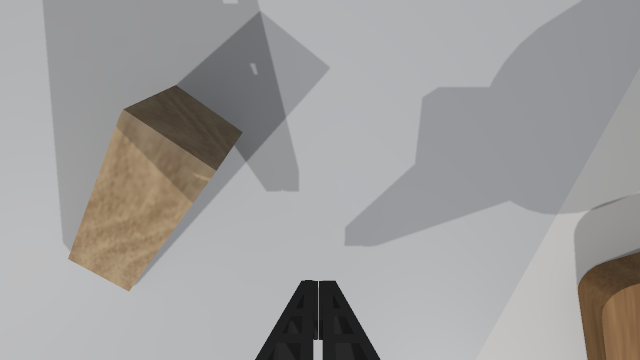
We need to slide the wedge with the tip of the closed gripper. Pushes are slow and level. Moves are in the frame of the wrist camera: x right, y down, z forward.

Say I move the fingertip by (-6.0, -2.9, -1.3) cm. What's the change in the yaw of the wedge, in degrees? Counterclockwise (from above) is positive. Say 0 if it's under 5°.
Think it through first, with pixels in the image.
The push goes from (318, 290) to (124, 206).
In the image, it goes mostly left.
The center of mass is at (153, 188). Projected to the push's height, it's at (144, 197).
The push's line passes below the center of mass.
Pushing left, below the center of mass, turns it clockwise.
Answer: -37

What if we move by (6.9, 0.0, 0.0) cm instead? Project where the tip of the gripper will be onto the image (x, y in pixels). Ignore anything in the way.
(519, 290)

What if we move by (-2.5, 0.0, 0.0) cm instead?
(245, 290)

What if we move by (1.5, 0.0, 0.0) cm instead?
(361, 290)
